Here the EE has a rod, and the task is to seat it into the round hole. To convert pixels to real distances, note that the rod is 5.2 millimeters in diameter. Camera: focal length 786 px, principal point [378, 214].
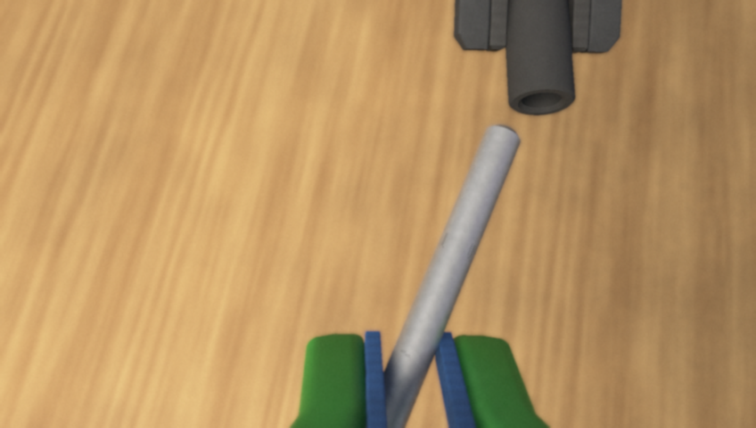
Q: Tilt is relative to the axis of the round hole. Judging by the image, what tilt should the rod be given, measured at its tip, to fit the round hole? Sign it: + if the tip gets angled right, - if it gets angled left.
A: -22°
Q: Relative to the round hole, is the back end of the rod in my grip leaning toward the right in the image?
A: No
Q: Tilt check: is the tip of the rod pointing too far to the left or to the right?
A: right
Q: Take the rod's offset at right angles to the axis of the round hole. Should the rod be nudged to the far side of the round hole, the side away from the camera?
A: No
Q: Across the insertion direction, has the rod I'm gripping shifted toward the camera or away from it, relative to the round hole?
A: It has shifted away from the camera.
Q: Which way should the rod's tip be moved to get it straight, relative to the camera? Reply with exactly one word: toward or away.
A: toward
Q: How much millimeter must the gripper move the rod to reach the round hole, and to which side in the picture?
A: 5.2 mm to the right
